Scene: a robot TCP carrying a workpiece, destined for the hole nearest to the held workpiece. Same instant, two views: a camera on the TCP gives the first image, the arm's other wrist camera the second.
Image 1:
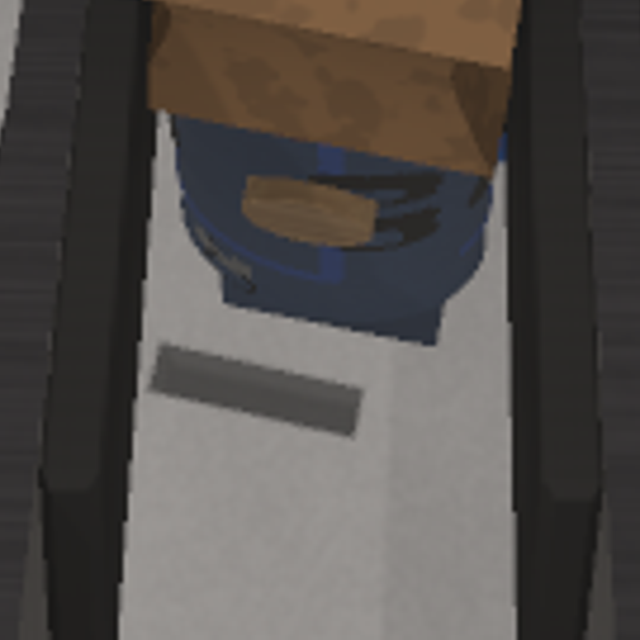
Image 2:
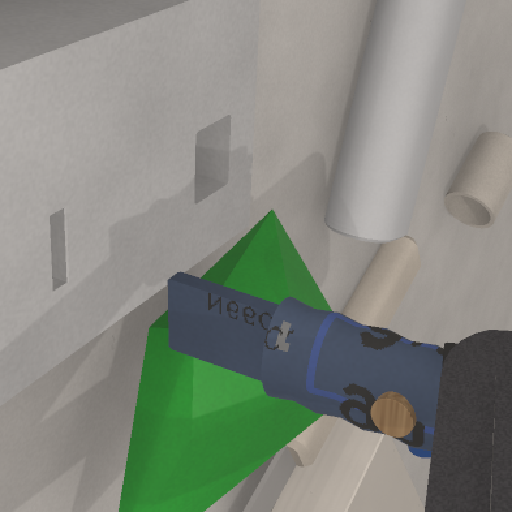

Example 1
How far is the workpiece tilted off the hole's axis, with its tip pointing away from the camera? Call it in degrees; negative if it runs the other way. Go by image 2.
0
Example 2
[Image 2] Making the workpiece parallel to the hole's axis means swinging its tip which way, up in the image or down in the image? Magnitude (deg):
1 degree up
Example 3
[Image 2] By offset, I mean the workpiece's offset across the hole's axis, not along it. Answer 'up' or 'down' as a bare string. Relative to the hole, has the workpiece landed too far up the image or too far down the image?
down
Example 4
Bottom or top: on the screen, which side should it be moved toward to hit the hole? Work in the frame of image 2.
top
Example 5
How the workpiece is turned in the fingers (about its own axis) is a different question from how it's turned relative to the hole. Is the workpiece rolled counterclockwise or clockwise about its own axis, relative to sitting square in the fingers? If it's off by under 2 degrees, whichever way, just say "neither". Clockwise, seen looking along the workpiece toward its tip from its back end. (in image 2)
Clockwise
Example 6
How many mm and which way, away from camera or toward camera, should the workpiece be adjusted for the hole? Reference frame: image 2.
4 mm toward the camera.
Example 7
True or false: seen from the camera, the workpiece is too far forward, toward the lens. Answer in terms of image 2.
False
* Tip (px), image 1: (333, 306)
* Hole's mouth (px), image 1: (256, 388)
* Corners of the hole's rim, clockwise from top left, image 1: (160, 342), (363, 388), (353, 436), (149, 389)
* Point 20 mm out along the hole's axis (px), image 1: (252, 315)
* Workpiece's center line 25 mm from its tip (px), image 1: (333, 182)
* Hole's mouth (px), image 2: (59, 250)
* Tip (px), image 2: (173, 309)
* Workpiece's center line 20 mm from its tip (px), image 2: (290, 350)
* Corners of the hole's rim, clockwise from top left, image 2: (50, 216), (65, 208), (68, 282), (54, 291)
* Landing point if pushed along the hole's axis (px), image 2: (68, 270)
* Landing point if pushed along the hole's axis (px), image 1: (331, 377)
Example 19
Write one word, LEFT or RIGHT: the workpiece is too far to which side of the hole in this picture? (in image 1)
RIGHT
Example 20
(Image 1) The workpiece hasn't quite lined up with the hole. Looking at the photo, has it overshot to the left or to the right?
It has overshot to the right.
